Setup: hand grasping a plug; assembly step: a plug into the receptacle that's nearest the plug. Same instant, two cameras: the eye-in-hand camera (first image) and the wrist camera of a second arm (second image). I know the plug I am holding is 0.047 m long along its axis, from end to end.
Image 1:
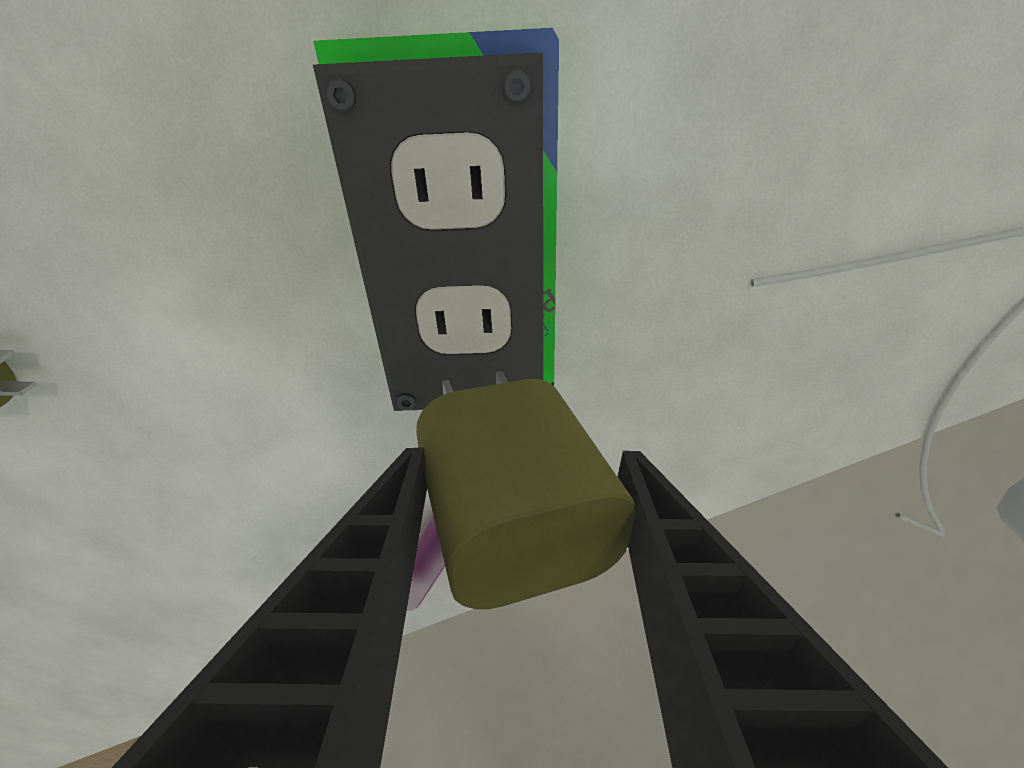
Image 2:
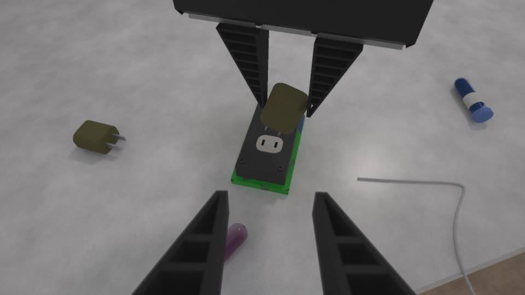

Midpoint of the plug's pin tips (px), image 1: [472, 386]
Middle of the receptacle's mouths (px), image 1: [464, 322]
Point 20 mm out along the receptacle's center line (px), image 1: [456, 360]
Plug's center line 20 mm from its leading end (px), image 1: [497, 441]
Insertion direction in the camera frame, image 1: [0.00, -0.57, 0.82]
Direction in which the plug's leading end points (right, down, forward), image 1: [-0.31, -0.55, 0.78]
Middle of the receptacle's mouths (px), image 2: [269, 143]
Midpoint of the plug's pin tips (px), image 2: [272, 130]
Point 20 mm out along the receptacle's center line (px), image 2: [269, 130]
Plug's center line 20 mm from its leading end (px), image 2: [279, 117]
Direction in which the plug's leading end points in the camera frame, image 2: [-0.27, 0.51, 0.82]
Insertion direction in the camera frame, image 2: [0.03, 0.61, 0.80]
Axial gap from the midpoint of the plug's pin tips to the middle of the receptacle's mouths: 25.0 mm
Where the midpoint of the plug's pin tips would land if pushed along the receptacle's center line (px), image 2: [272, 147]
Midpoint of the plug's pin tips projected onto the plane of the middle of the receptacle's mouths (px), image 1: [479, 334]

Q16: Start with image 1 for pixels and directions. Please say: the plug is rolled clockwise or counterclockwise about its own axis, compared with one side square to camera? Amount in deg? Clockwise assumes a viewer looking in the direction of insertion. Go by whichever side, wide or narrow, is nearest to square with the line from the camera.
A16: Clockwise, 18 degrees

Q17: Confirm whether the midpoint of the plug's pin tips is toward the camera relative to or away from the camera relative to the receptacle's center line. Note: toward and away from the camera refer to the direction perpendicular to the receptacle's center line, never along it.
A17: Away

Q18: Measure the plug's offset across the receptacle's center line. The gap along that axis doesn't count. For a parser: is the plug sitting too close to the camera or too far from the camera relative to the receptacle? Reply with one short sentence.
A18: It is too far from the camera.

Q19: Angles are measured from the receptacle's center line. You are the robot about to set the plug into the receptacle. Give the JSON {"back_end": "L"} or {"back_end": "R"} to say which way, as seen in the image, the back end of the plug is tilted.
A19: {"back_end": "R"}

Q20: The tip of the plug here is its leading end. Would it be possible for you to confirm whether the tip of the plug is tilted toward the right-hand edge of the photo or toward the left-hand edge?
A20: It is tilted toward the left-hand edge.

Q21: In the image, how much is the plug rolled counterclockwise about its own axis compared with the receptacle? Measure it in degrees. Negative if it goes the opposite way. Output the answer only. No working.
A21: -3

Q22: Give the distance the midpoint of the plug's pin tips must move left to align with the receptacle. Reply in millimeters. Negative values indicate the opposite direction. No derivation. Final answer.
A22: +4.6

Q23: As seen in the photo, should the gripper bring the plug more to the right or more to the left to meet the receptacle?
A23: It should bring it more to the left.
